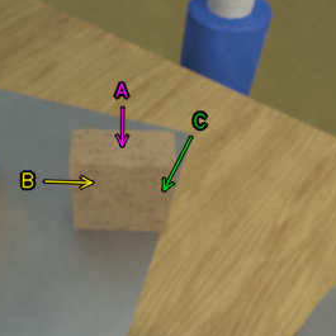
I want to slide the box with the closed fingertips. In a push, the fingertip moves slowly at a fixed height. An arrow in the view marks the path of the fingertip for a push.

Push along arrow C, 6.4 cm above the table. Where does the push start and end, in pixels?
From (191, 137) to (163, 190)

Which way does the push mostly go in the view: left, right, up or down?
down

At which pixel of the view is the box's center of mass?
(121, 182)

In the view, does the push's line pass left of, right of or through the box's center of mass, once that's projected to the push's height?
Right of it

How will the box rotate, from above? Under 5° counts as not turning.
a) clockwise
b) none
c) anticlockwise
a
